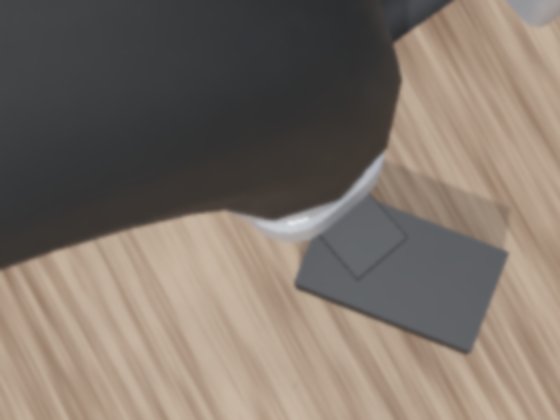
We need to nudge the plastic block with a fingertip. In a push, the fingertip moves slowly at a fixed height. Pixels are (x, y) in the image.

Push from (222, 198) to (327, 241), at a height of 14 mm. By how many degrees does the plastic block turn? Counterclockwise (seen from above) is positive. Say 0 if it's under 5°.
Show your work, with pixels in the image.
In the image, it goes mostly right.
The center of mass is at (400, 271).
The push's line passes through the center of mass.
Pushing right, through the center of mass, slides it with almost no turn.
Answer: 0
